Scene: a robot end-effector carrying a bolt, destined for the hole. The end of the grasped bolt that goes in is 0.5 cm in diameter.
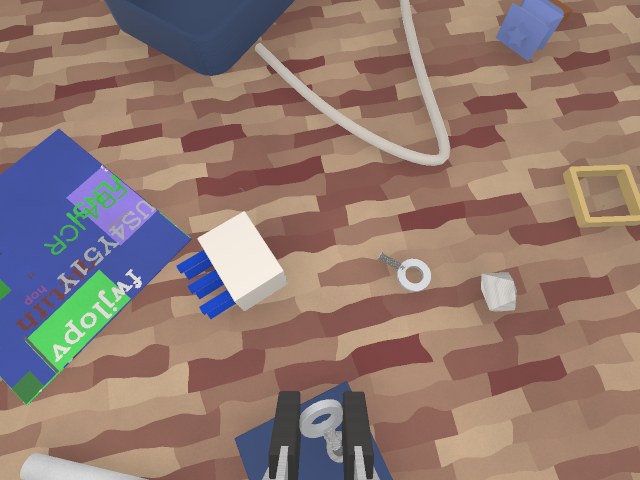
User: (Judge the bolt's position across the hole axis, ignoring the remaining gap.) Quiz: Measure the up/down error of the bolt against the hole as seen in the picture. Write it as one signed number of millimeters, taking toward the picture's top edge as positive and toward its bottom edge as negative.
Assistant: +1.7 mm
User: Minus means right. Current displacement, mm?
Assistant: 1.8 mm
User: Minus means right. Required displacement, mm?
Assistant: -1.8 mm
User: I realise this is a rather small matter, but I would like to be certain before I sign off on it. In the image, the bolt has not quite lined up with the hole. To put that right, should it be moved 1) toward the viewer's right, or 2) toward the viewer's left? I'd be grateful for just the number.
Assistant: 1
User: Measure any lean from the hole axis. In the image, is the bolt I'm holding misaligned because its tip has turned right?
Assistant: Yes
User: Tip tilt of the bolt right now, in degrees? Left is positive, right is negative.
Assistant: -16°
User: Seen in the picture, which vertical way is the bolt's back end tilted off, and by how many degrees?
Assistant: Up, 30°
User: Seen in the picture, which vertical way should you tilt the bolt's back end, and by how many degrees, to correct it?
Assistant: Down, 30°
